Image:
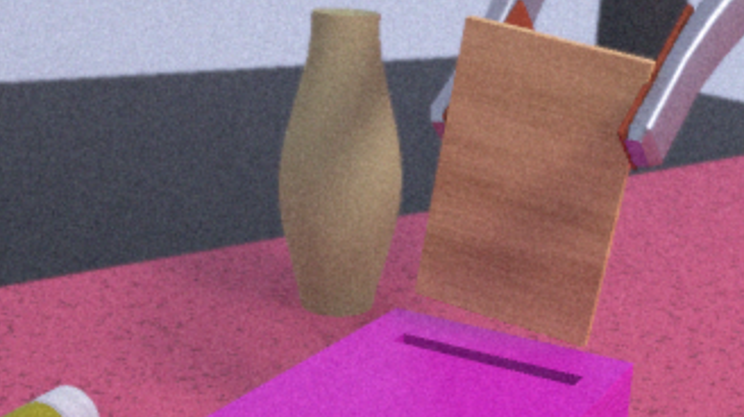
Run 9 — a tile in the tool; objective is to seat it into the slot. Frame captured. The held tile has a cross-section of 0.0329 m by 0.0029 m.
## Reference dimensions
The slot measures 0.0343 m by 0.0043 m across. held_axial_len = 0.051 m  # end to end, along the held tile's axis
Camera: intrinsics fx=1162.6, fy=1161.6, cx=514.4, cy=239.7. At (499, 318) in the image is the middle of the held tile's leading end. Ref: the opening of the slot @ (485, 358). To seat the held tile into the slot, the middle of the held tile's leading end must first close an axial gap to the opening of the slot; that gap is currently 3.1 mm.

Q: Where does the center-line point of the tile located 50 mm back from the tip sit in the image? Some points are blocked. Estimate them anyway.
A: (557, 45)
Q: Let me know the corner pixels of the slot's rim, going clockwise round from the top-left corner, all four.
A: (391, 340), (404, 333), (583, 376), (573, 385)
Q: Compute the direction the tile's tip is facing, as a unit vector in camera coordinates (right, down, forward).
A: [-0.20, 0.93, 0.31]
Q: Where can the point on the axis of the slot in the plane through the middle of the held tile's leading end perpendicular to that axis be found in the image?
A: (486, 341)
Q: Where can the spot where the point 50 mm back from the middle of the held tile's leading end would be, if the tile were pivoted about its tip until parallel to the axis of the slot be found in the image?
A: (520, 39)
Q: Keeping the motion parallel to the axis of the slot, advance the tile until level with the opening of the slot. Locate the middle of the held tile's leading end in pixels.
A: (498, 334)
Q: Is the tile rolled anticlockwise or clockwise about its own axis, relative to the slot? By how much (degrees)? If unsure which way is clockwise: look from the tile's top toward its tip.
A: Anticlockwise, 5.5 deg
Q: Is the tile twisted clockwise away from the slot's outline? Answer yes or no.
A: No
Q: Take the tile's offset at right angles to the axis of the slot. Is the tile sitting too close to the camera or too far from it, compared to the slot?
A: Too far
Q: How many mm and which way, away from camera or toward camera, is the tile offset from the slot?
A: 11.7 mm away from the camera.
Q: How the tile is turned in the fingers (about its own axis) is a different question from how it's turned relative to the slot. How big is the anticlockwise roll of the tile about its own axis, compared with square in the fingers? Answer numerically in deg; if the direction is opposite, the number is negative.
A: 15.2
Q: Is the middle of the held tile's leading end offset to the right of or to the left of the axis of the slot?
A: Right
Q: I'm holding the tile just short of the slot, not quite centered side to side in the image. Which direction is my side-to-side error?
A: Rightward.
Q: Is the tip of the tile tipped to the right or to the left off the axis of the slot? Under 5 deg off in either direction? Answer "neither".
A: Left
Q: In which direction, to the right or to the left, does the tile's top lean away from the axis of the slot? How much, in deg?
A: Right, 7.1 deg
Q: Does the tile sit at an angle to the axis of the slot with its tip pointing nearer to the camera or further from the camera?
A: Further
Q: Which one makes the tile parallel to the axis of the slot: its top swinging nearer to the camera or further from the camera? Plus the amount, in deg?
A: Further, 1.7 deg
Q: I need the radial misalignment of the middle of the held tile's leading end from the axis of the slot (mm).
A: 11.9 mm
